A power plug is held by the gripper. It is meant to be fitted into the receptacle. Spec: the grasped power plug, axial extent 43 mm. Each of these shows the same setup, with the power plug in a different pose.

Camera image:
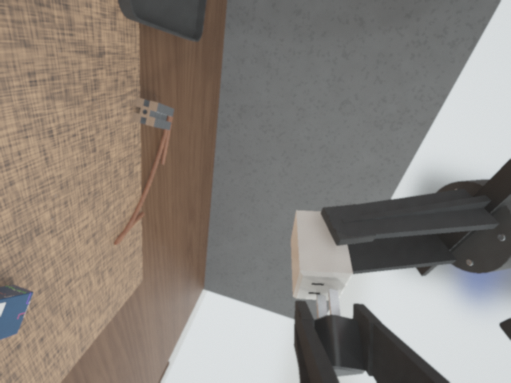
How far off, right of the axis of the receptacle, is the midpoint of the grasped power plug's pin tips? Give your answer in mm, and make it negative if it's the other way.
6.3
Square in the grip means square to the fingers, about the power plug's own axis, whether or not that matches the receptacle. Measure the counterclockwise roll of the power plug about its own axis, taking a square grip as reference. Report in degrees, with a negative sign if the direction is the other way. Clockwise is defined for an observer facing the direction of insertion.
-23
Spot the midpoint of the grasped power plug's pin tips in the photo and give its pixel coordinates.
[326, 292]
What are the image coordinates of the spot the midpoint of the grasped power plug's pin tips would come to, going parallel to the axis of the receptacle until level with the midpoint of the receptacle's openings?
[326, 291]

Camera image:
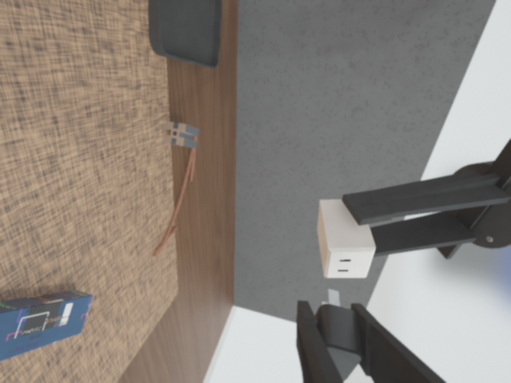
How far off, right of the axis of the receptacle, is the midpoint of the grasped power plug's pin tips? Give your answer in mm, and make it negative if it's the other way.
-12.8
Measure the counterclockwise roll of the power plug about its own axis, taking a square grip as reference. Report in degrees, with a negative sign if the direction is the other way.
-9
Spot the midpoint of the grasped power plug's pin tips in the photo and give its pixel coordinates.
[329, 296]
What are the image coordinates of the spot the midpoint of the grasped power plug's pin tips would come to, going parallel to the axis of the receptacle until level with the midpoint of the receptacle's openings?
[324, 265]

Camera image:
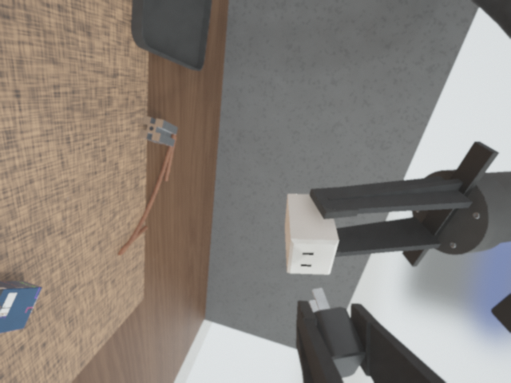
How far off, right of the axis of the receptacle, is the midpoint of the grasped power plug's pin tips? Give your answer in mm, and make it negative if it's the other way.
2.5
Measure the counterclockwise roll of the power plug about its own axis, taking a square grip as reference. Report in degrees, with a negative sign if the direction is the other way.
0
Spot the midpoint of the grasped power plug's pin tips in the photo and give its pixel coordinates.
[315, 294]
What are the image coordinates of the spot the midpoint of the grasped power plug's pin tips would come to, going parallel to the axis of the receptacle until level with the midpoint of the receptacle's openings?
[311, 266]

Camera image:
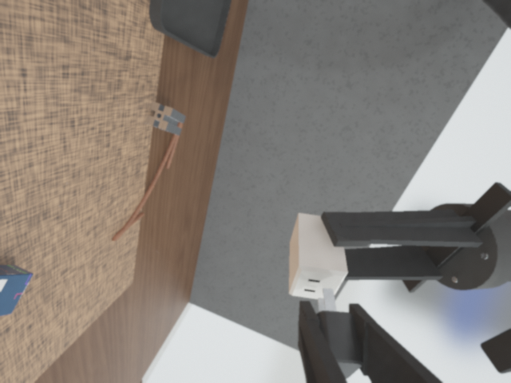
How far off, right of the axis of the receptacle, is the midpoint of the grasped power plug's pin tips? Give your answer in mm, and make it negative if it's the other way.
8.0
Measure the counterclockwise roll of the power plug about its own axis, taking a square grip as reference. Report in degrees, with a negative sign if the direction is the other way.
-4
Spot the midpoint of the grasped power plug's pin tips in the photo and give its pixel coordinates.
[325, 293]
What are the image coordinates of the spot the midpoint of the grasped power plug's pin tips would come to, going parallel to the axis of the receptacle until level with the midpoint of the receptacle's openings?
[324, 283]

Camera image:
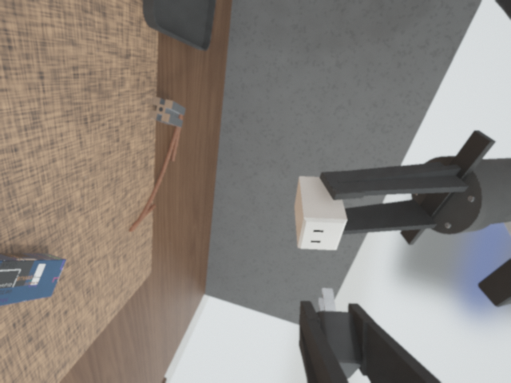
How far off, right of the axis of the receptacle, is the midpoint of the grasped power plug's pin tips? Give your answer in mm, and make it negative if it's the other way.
0.0
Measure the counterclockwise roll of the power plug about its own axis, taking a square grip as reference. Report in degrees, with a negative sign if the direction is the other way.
0
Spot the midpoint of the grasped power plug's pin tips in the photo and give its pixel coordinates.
[325, 293]
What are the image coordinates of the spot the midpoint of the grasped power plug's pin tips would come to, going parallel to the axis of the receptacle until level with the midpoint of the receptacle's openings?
[317, 236]

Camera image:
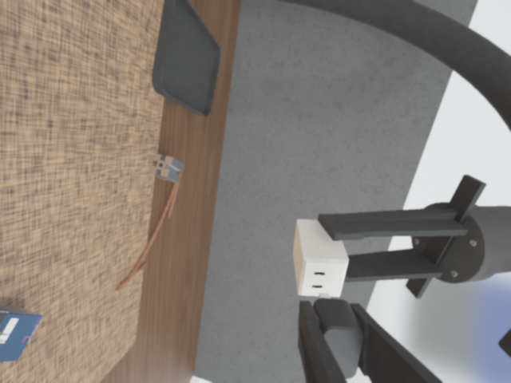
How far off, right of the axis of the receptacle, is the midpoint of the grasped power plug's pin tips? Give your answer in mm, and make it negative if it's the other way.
-0.5
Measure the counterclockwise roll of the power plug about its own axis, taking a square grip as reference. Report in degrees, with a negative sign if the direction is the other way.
-3
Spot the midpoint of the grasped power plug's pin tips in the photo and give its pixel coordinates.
[322, 302]
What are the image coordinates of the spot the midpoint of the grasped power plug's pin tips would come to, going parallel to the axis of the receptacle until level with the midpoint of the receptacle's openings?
[317, 282]

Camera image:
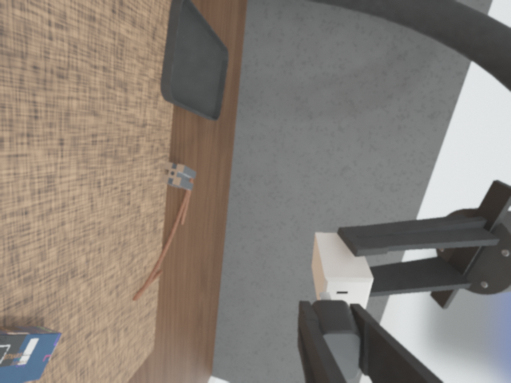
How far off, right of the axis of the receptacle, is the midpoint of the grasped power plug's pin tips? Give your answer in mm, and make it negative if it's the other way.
-11.0
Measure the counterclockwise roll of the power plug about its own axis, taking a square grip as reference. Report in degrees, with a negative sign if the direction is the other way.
5
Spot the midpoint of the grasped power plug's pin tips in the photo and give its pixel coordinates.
[323, 301]
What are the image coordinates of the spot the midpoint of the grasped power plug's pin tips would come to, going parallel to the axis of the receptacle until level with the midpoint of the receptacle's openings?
[322, 295]

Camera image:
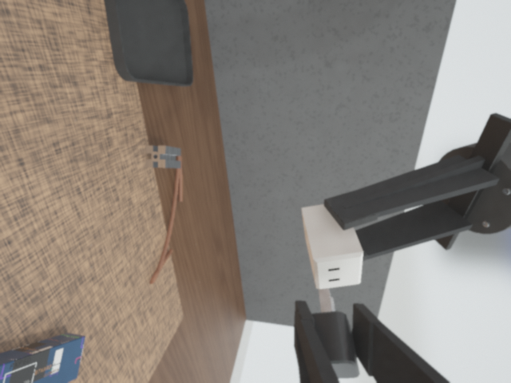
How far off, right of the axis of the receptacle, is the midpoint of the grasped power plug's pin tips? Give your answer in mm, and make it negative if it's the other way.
-8.0
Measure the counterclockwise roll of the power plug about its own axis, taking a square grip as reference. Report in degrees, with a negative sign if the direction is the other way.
22
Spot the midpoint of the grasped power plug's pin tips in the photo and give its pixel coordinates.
[325, 293]
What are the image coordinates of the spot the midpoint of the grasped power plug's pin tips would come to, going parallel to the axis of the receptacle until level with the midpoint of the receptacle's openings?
[321, 277]
